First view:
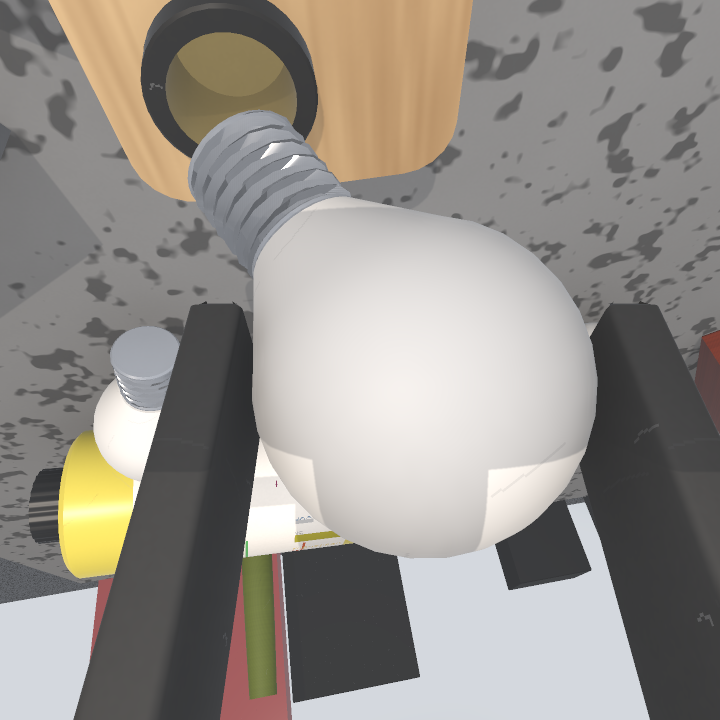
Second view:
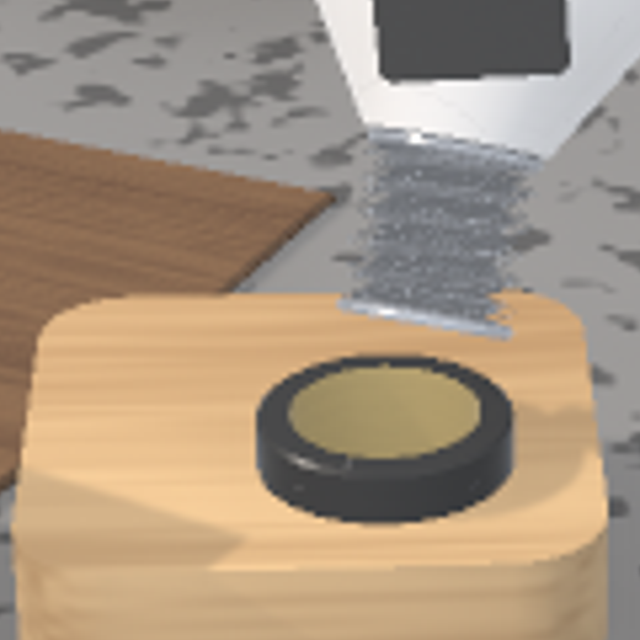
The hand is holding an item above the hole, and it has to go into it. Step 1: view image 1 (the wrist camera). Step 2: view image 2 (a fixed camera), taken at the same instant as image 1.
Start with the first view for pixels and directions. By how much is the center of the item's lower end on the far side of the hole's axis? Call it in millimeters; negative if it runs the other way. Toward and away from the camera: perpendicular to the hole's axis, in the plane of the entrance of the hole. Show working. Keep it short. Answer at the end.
The first view: leading end at (242, 162), hole at (233, 101)
The second view: leading end at (423, 325), hole at (384, 411)
Let g be the gap along the axis, d the offset away from the first view's camera, and s the offset to the right in the first view
s ≈ 0.8 mm
In the first view it looks 7.4 mm out along the axis: 0.5 g + 0.87 d - 0.01 s = 7.4
In the second view it looks 7.7 mm out along the axis: 0.88 g - 0.09 d + 0.47 s = 7.7
Solving: g = 8.7 mm, d = 3.5 mm
=> 3.5

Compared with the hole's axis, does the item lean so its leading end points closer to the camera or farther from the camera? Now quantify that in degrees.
7 degrees closer

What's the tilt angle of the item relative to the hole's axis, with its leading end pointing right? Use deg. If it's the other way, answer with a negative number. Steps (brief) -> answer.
Leading end at (242, 162)
50 mm back along its center line: (481, 462)
If it were straight, that would be at (262, 539)
The difference has a component of 240.5 px right
At about 10.11 px/mm, that's 240.5 / 10.11 = 23.8 mm
Its back end leans asin(23.8 / 50) = 28° that way, so its leading end points left
=> -28
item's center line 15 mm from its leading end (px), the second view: (452, 164)
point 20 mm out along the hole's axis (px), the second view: (381, 215)
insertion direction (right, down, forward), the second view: [-0.03, 0.89, 0.46]
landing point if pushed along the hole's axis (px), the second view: (424, 410)
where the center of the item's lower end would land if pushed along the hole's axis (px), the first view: (240, 125)

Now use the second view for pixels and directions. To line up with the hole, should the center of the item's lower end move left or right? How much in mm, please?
3.7 mm left

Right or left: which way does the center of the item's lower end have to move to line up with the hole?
left
